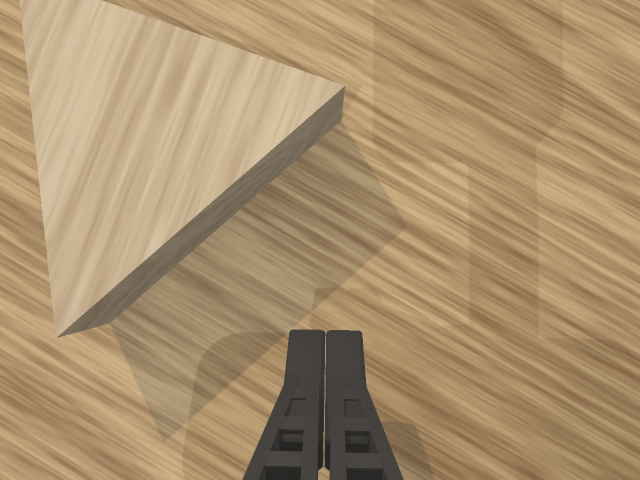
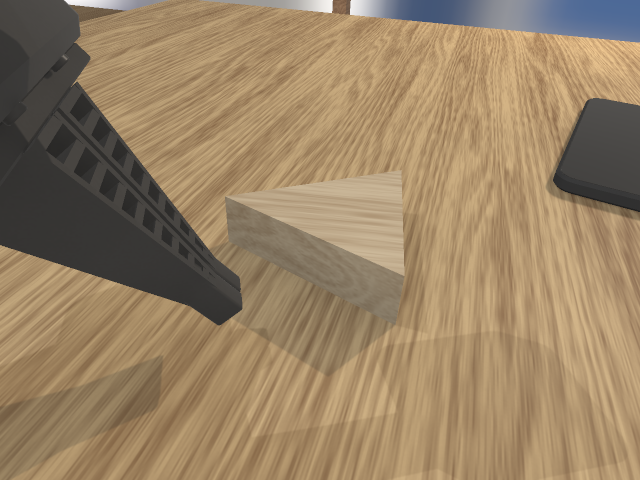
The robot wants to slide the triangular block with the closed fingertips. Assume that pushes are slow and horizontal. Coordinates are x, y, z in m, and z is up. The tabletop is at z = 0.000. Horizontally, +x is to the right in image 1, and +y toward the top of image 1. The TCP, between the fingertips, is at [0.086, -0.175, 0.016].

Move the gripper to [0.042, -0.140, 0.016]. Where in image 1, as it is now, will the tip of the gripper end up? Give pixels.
[125, 183]

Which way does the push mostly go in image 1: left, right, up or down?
left

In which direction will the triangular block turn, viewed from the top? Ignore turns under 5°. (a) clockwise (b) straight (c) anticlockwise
a
